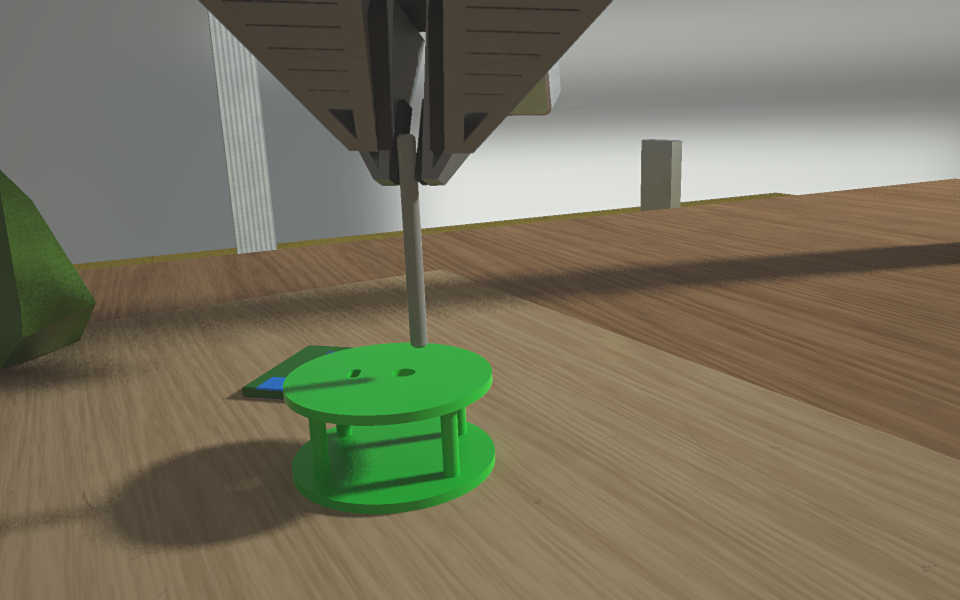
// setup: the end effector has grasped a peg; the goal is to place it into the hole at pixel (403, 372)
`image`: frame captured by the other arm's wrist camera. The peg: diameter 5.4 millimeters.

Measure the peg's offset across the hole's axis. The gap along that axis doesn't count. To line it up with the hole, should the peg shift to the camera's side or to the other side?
the other side
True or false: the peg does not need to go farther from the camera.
False
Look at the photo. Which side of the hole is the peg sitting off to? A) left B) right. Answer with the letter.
B
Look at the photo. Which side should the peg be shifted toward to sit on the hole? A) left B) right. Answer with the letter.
A
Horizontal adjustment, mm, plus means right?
-5 mm
